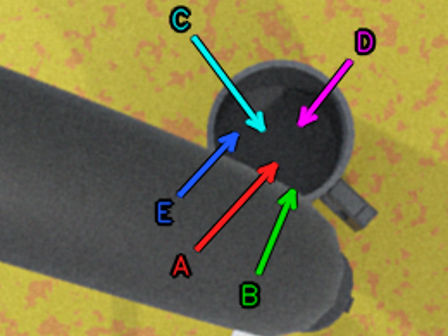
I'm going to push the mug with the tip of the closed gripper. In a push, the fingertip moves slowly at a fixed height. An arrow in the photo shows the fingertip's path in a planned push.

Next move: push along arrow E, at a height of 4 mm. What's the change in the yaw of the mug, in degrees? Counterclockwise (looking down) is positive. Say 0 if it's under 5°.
-21
